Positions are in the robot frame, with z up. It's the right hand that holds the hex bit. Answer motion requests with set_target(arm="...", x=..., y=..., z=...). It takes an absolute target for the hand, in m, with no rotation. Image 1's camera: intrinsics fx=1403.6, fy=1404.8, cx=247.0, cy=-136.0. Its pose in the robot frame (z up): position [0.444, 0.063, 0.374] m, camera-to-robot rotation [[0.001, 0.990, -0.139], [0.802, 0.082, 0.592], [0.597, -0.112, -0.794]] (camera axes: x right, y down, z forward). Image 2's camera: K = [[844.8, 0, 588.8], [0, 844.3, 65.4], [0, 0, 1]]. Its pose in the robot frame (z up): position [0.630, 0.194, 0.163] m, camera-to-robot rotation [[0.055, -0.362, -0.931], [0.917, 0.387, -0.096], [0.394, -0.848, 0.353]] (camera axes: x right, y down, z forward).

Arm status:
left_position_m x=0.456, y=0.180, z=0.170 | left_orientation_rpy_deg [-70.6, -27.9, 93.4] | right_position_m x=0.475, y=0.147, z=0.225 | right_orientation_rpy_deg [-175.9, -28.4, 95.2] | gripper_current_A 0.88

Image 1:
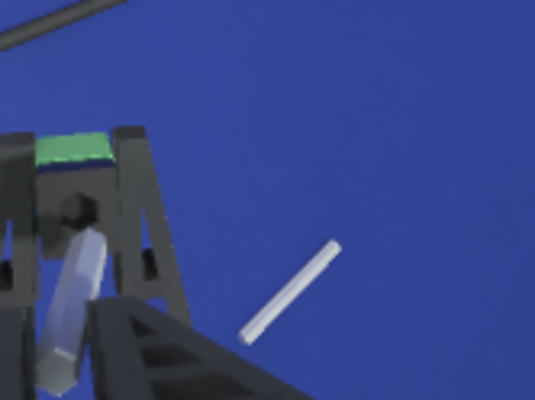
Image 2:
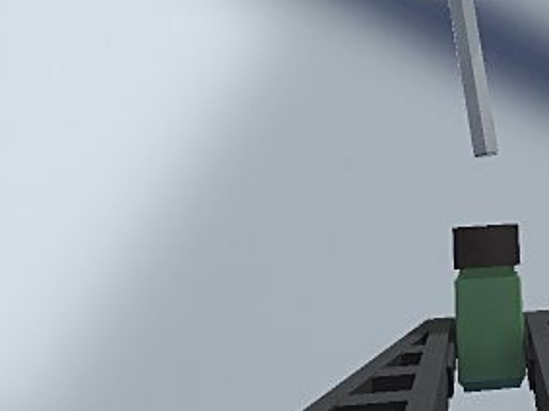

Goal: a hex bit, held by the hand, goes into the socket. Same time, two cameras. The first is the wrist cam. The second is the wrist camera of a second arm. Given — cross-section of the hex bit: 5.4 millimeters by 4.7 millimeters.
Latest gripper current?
0.88 A
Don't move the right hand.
set_target(arm="right", x=0.475, y=0.147, z=0.225)
